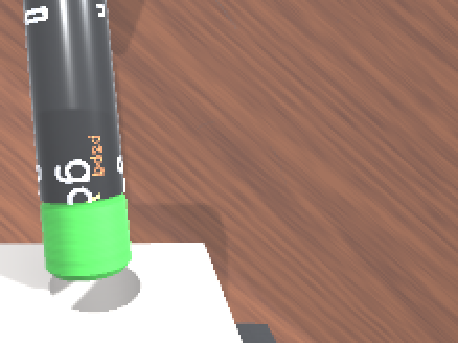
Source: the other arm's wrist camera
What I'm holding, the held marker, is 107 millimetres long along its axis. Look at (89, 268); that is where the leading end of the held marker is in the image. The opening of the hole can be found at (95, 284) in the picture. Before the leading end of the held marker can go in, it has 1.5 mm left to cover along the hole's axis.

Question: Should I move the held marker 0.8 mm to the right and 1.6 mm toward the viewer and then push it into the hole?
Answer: No. Swing the held marker's rear end 5° to the right and 13° toward the viewer, pivoting on its leading end. Then make that move, and guide it straight in.
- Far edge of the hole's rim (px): (94, 259)
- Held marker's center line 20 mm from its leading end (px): (76, 131)
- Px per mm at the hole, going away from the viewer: 3.9
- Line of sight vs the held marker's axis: 73°
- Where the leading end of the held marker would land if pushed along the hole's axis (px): (89, 277)
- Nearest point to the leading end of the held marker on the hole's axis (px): (95, 274)
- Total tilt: 14°
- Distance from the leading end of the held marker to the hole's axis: 1.8 mm
